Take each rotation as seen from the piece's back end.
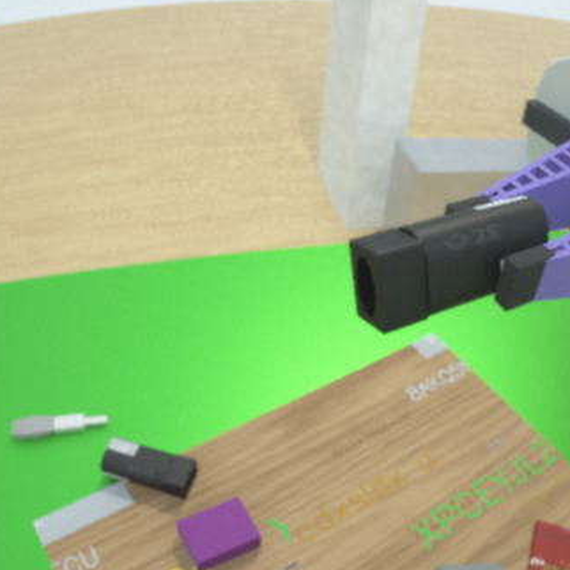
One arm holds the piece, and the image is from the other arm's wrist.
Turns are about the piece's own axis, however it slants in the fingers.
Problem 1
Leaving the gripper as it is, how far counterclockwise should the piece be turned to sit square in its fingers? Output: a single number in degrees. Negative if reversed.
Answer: +20
